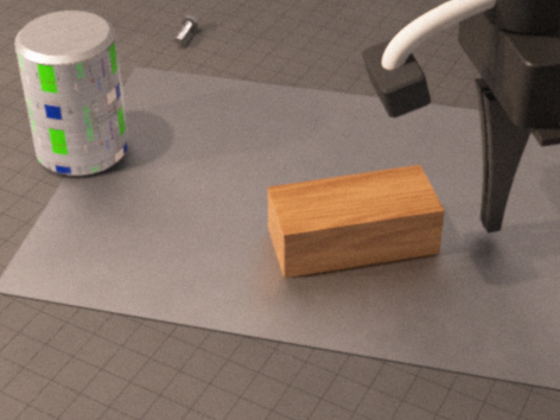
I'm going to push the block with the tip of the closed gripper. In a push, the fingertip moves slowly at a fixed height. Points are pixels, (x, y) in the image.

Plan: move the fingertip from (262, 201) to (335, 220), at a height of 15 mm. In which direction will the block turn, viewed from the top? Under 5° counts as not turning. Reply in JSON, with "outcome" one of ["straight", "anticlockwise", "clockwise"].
{"outcome": "anticlockwise"}
